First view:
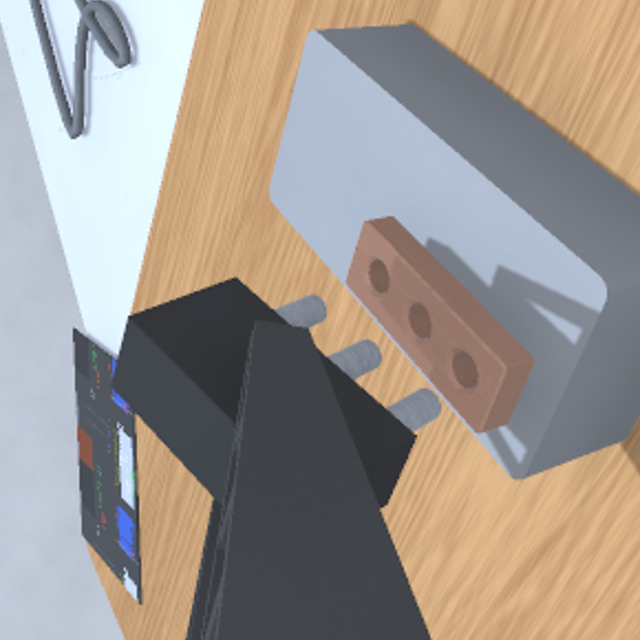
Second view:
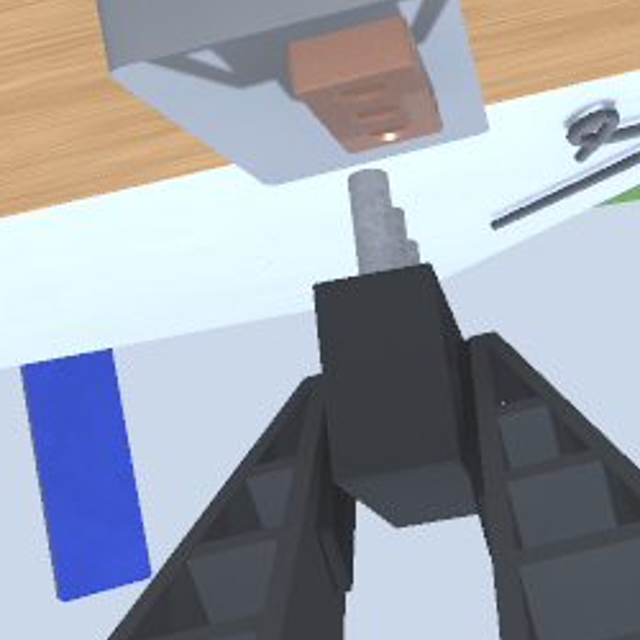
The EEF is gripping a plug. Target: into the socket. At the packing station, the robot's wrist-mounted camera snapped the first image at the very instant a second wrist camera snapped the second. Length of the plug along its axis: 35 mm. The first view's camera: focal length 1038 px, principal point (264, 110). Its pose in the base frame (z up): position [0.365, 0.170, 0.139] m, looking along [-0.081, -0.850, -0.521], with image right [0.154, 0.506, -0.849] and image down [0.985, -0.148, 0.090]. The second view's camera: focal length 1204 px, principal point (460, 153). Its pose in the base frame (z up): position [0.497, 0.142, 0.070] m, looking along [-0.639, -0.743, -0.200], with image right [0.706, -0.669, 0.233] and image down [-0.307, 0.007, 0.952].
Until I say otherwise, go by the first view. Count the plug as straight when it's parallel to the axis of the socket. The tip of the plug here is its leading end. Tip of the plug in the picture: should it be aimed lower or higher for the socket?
lower
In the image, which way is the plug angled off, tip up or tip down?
Tip up
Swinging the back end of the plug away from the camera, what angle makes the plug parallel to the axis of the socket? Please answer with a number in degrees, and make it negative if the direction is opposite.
+11
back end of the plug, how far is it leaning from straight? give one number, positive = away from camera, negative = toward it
-11°
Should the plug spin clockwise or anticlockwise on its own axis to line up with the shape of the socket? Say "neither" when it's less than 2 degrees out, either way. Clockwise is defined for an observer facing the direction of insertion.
neither
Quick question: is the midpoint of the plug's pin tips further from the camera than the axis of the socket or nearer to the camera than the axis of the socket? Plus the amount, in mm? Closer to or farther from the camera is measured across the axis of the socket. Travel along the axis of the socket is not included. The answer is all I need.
nearer, 4.5 mm
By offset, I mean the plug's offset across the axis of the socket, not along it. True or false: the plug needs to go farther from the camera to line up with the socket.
True
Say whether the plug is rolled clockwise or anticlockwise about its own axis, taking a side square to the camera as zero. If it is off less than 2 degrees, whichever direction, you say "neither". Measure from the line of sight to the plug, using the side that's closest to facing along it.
anticlockwise
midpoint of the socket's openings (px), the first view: (416, 321)
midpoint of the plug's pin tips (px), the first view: (369, 353)
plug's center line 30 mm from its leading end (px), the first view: (230, 423)
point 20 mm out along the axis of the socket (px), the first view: (318, 346)
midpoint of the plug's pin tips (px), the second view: (385, 214)
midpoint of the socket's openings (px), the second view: (377, 114)
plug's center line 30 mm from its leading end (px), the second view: (417, 452)
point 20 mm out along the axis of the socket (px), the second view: (411, 261)
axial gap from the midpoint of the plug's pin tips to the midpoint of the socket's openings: 14.0 mm
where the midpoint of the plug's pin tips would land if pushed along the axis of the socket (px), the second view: (361, 108)
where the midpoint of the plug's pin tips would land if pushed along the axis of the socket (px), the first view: (438, 335)
